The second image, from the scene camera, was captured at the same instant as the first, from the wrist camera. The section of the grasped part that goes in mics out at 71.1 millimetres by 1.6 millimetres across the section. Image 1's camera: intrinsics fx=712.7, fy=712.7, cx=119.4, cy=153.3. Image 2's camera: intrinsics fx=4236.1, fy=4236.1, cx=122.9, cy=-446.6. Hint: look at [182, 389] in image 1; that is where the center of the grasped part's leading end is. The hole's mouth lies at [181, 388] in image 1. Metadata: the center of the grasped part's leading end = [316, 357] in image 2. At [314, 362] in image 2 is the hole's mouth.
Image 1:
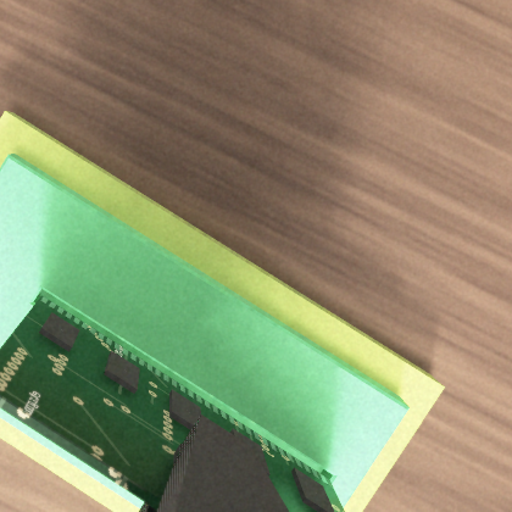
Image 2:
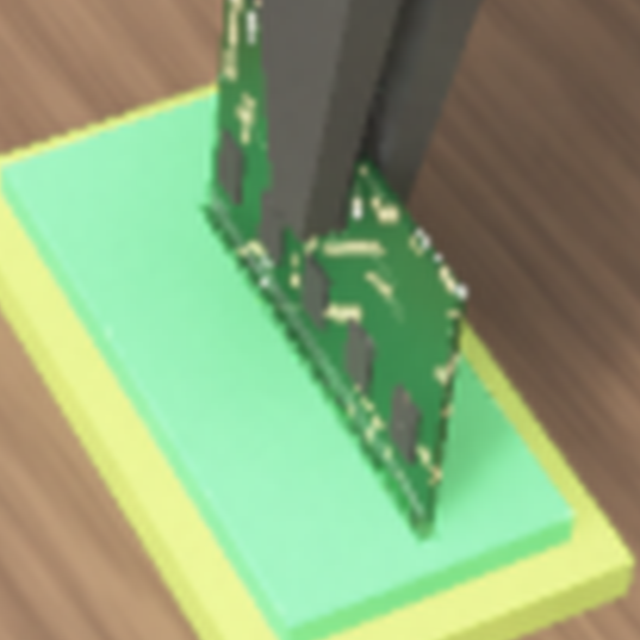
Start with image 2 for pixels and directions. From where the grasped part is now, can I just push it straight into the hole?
Yes. It's lined up and straight, so slide it straight in.
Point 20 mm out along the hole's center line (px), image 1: [183, 426]
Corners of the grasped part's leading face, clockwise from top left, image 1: [47, 298], [323, 475], [319, 481], [43, 305]
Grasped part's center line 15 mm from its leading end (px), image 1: [183, 417]
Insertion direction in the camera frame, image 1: [0.07, -0.02, 1.00]
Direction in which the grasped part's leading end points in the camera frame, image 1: [0.07, -0.02, 1.00]
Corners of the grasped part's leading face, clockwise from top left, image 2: [212, 208], [220, 204], [429, 517], [419, 521]
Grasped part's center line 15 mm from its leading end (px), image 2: [323, 294]
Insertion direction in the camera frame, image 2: [-0.04, 0.77, 0.64]
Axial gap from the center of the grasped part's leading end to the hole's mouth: 1 mm
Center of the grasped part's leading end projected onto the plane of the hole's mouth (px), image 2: [316, 362]
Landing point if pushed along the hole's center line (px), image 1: [182, 387]
